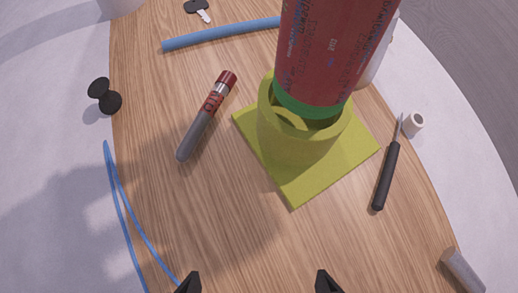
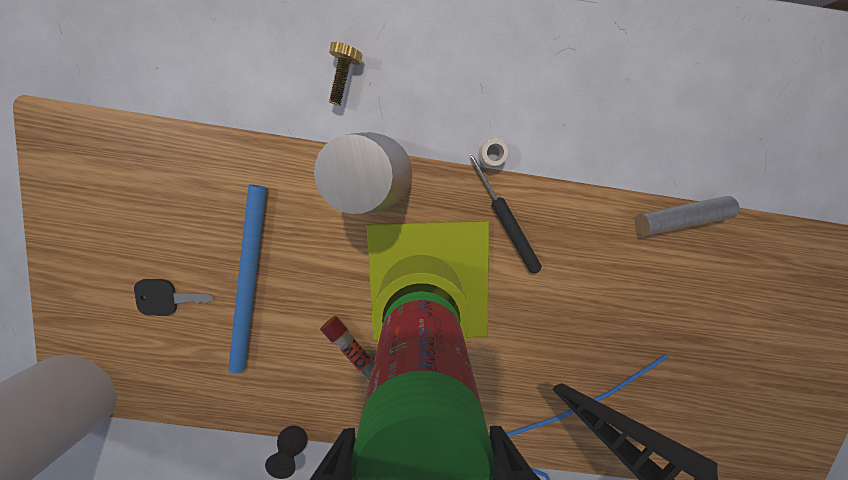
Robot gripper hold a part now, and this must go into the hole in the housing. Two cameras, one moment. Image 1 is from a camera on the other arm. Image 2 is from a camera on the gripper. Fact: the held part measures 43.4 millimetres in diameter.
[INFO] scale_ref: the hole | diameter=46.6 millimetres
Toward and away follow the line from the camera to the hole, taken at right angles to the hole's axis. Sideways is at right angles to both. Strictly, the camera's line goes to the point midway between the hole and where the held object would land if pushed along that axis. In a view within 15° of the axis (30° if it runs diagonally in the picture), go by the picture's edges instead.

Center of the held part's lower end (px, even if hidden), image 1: [310, 88]
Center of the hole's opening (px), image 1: [307, 96]
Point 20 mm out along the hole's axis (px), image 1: [314, 75]
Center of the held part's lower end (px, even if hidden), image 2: [421, 326]
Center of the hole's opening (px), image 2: [421, 320]
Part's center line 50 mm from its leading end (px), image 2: [422, 380]
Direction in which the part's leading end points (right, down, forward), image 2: [-0.01, -0.21, 0.98]
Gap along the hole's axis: 8.0 mm
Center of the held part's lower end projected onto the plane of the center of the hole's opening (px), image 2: [421, 320]
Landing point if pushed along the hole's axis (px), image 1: [307, 96]
